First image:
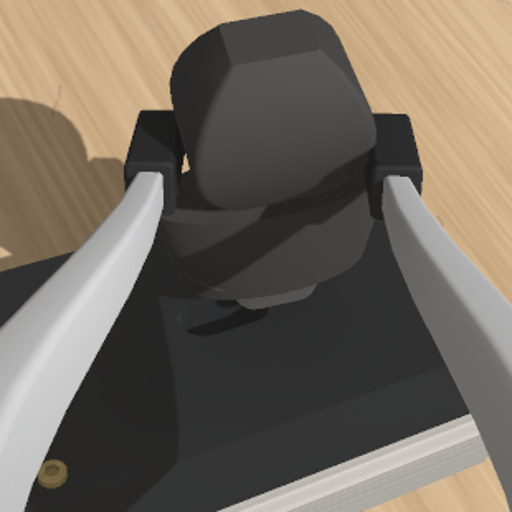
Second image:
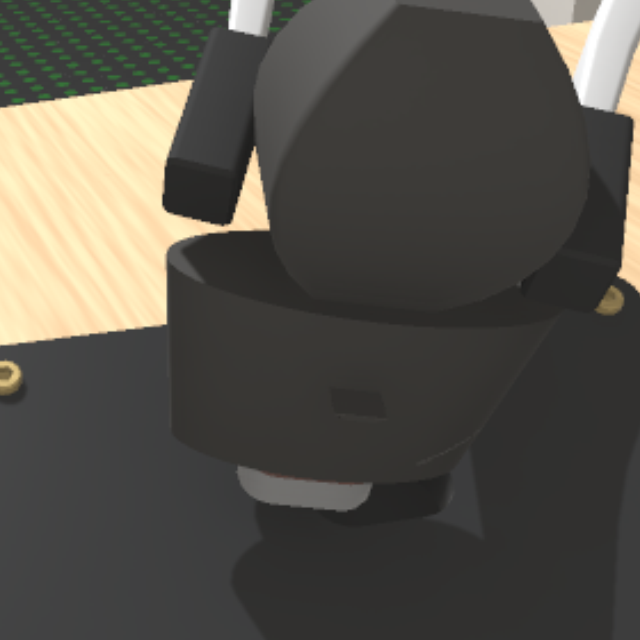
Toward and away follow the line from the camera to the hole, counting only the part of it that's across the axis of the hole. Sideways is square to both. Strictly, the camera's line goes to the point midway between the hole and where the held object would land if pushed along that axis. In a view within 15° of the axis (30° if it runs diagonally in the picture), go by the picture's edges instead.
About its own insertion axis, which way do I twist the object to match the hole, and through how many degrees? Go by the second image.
Counterclockwise, through 12 degrees.
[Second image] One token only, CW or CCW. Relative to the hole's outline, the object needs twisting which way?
CCW
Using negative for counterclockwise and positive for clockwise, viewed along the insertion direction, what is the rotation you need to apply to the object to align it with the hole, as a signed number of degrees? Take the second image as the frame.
-12°
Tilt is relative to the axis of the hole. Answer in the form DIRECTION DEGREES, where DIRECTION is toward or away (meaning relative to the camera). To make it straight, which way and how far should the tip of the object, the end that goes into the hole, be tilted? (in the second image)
away 13
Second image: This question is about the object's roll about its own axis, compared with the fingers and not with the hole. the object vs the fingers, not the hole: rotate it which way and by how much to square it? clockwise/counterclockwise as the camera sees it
clockwise, 15°
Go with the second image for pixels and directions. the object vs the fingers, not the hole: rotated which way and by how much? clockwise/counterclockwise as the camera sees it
counterclockwise, 15°
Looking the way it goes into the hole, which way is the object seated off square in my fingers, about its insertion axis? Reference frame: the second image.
Counterclockwise
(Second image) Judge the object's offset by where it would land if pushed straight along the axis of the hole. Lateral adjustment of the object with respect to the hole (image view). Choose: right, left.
Right
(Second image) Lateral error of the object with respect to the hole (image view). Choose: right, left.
Left
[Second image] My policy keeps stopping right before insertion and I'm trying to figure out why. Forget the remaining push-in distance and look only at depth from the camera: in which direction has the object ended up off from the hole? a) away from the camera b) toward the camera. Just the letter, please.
b
